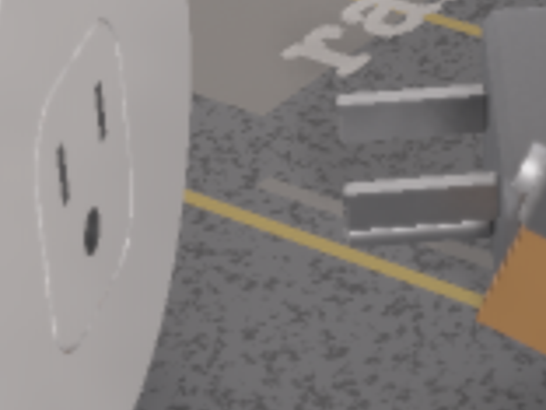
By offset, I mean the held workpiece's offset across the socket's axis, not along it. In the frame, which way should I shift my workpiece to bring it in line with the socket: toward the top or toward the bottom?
bottom

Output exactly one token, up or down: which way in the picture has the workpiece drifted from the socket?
up

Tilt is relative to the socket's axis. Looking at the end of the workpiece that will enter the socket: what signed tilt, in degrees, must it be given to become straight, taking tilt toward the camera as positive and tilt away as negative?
-12°

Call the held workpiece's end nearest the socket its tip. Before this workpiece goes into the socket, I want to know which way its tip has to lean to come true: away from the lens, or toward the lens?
Away from the lens

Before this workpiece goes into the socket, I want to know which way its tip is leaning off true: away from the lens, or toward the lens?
Toward the lens

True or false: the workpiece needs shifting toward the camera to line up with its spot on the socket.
True

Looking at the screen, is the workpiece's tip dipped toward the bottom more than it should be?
Yes

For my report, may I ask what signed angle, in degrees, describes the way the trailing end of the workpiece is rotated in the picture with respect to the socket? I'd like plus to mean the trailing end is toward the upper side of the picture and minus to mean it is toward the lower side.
+9°

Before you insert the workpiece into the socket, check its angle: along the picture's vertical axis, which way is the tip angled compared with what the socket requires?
Down
